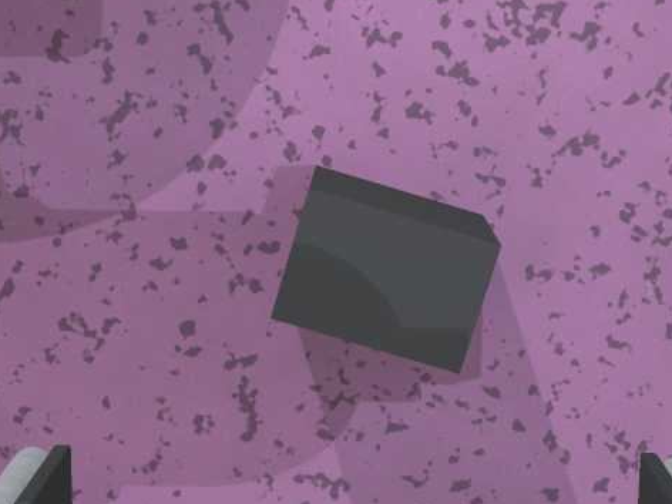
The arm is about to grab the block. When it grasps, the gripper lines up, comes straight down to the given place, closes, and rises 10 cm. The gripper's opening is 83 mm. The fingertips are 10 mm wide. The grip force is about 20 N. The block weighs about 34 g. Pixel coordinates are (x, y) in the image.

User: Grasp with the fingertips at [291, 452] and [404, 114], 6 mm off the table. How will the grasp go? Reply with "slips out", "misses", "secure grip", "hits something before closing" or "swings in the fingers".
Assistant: secure grip
